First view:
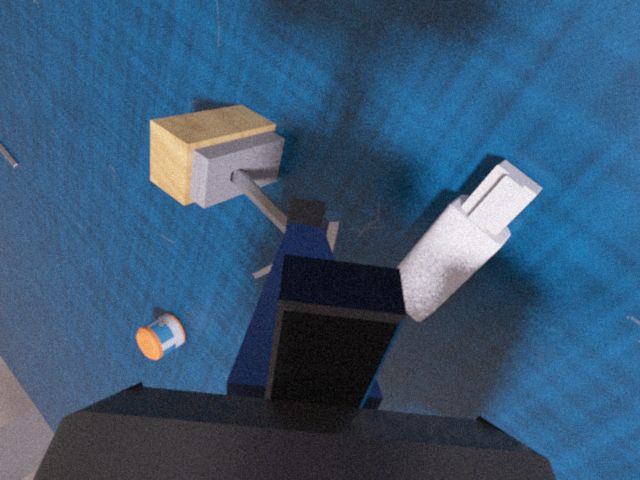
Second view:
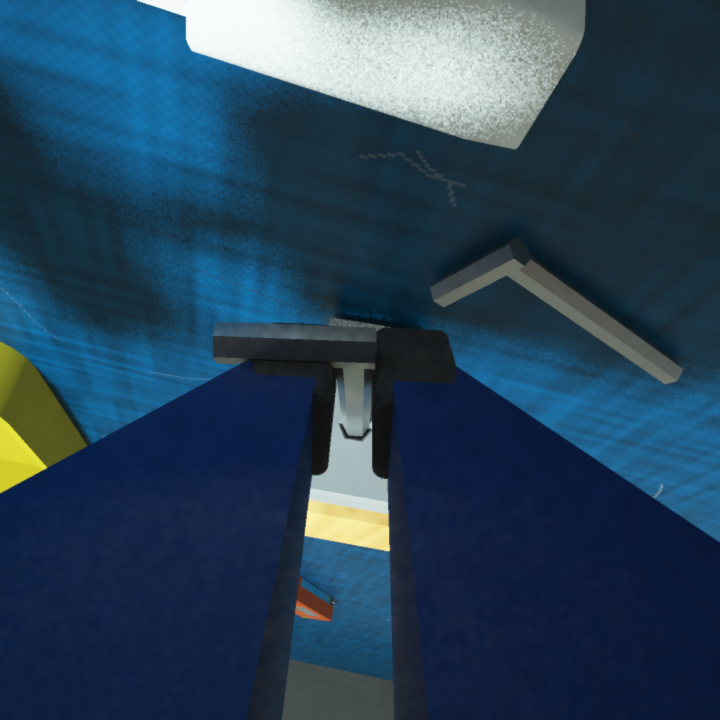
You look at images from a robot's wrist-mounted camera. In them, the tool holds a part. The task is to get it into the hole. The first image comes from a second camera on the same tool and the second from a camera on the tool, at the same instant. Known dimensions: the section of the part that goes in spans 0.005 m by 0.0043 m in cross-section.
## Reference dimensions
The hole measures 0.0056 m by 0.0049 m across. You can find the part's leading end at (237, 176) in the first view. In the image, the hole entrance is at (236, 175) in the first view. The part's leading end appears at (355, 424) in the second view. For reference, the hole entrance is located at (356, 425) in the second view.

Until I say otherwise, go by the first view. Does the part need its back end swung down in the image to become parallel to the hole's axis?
No

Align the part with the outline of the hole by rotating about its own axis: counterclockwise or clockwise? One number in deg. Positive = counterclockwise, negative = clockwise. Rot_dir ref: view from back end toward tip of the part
-8

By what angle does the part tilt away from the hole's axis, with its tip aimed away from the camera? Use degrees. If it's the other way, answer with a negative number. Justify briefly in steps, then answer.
If it were straight, the part would be seen about 53° from end-on
It's seen about 45° from end-on
Its back end leans 53 - 45 = 8° toward the camera, so its tip points away from the camera
Answer: 8
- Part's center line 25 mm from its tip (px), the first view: (280, 218)
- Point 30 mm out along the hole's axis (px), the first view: (304, 219)
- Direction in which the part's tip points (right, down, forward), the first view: [-0.62, -0.59, 0.52]
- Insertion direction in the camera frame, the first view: [-0.77, -0.51, 0.39]
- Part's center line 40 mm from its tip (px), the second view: (354, 362)
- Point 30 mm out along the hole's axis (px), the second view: (359, 343)
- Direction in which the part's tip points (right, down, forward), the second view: [-0.01, 0.29, 0.96]
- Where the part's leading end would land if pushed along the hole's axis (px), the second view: (355, 425)
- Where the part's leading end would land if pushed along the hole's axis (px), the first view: (236, 175)

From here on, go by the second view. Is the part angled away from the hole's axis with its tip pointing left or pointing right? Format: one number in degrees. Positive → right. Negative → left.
1

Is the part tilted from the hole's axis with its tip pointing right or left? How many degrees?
Right, 1°
